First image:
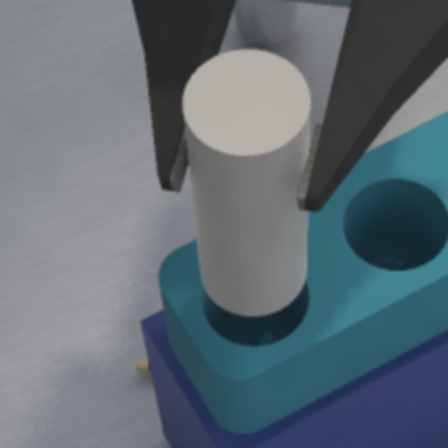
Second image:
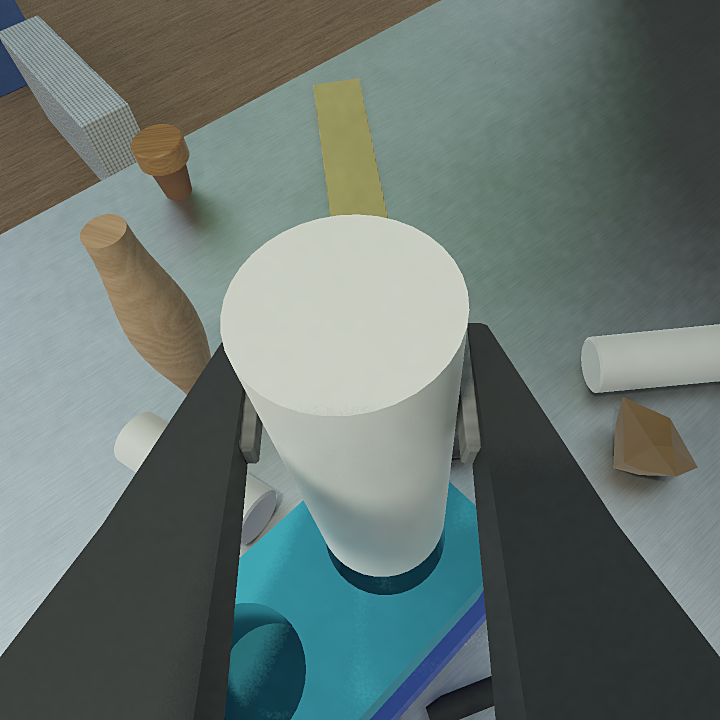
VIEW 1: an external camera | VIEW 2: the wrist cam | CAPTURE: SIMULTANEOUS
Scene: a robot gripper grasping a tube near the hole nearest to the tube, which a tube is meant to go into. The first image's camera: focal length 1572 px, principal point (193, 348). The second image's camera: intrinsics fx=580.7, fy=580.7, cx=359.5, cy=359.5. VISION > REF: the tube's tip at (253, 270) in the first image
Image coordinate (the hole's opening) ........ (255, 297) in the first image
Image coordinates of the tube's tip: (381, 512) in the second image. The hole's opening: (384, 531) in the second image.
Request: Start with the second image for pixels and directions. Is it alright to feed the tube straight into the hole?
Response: Yes. It's lined up and straight, so guide it straight in.
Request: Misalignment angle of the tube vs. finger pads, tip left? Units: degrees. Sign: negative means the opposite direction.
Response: -5
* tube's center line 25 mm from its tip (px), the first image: (251, 222)
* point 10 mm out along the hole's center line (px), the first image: (254, 280)
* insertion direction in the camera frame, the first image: [0.06, 0.44, 0.90]
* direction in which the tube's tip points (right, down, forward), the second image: [0.09, 0.53, 0.85]
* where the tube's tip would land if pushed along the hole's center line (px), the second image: (384, 531)
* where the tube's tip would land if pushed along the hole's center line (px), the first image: (255, 297)
